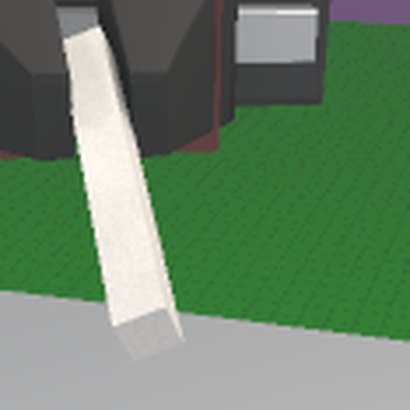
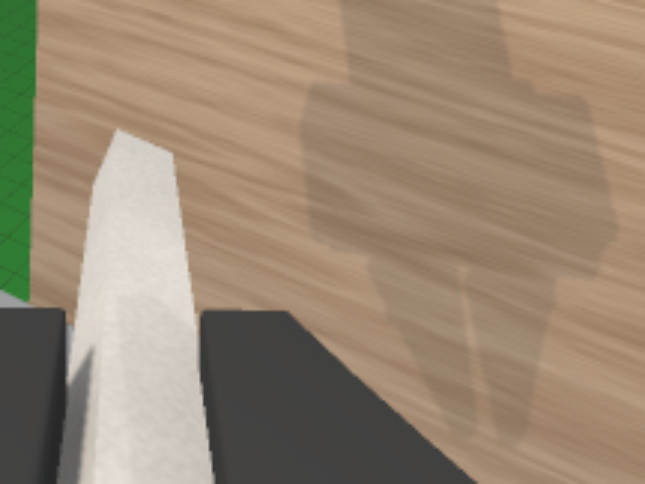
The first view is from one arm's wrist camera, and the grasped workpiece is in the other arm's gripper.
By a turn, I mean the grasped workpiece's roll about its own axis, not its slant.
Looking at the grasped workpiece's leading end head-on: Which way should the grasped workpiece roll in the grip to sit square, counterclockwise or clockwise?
Clockwise

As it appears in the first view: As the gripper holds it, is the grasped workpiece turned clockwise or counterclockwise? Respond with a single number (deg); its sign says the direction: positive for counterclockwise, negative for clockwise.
+22

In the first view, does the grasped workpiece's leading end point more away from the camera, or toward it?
Toward

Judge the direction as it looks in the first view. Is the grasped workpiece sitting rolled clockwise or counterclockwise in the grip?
Counterclockwise
